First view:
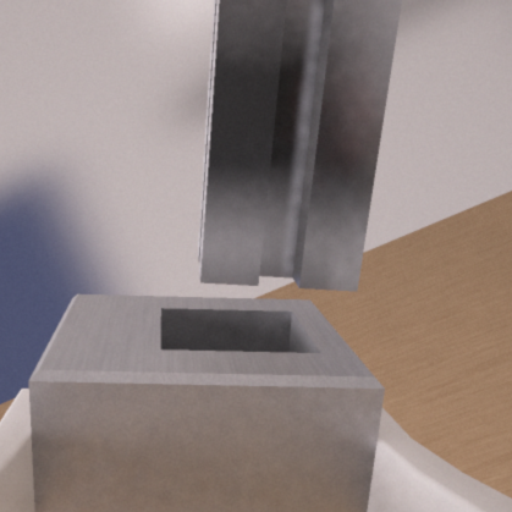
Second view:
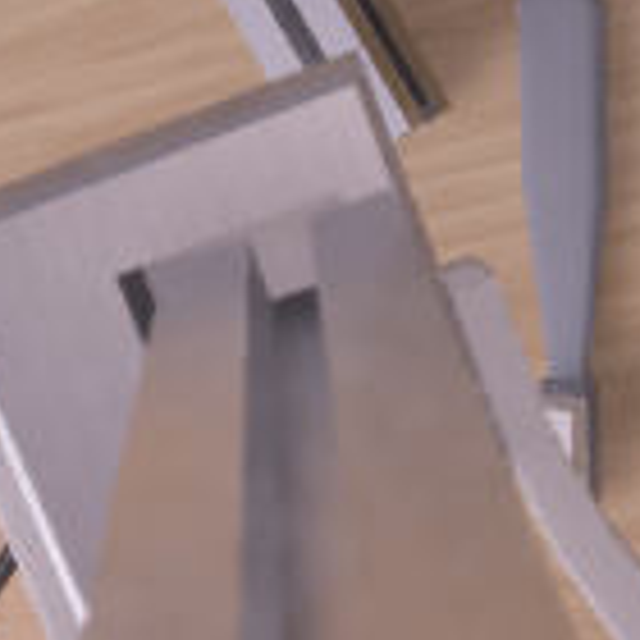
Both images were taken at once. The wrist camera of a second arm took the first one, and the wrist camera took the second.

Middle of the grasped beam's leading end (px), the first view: x=269, y=269
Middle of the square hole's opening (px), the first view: x=233, y=328
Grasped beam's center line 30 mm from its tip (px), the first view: x=294, y=33
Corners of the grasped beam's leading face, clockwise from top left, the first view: x=197, y=252, x=326, y=259, x=357, y=291, x=200, y=282
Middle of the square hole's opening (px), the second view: x=270, y=344
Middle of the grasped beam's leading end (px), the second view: x=317, y=338
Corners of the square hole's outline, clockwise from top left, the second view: x=114, y=275, x=338, y=190, x=423, y=411, x=204, y=493
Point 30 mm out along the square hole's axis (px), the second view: x=261, y=411
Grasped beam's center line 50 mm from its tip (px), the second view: x=335, y=476
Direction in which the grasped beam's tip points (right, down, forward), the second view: [-0.06, -0.28, 0.96]
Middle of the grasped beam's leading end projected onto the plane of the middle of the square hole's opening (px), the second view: x=318, y=322
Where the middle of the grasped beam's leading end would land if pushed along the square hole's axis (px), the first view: x=265, y=328
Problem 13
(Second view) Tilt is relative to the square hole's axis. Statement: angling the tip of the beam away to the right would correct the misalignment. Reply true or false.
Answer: true
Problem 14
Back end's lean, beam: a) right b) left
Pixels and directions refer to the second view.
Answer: a
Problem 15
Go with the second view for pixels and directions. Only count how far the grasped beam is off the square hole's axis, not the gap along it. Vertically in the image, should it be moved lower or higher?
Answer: Lower
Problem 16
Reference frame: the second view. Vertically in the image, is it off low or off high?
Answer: High
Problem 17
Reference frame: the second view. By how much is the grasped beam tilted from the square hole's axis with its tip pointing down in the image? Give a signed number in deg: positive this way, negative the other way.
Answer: -1
